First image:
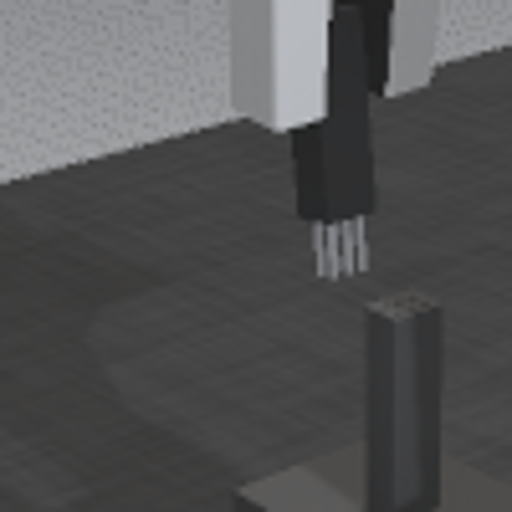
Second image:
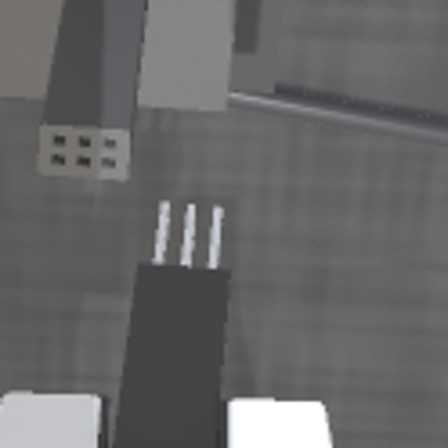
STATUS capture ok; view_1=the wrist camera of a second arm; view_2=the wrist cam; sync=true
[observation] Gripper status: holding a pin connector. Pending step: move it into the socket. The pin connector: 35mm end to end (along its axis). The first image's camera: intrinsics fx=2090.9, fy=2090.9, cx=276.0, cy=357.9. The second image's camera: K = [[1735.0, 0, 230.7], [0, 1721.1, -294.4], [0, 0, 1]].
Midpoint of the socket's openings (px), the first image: [404, 304]
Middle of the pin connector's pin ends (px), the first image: [342, 273]
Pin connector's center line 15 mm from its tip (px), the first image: [333, 163]
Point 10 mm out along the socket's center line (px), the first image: [405, 237]
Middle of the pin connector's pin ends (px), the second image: [191, 215]
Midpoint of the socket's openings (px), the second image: [84, 152]
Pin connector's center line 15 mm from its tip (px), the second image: [176, 352]
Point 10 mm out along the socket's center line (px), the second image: [73, 223]
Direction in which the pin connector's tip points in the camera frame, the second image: [0.07, -0.59, 0.81]
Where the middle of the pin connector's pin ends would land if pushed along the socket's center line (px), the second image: [194, 162]
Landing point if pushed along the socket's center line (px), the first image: [342, 325]

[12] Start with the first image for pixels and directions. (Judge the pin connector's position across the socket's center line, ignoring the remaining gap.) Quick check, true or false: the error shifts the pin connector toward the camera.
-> True

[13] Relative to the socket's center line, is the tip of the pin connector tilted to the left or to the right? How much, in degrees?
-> 5 degrees right

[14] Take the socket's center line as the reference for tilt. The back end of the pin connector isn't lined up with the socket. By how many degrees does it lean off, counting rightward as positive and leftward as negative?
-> -5°

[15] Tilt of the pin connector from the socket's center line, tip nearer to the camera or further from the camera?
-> Nearer

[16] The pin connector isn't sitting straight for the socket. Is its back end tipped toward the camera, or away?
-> Away

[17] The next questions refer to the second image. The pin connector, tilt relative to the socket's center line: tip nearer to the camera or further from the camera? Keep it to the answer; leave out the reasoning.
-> Nearer
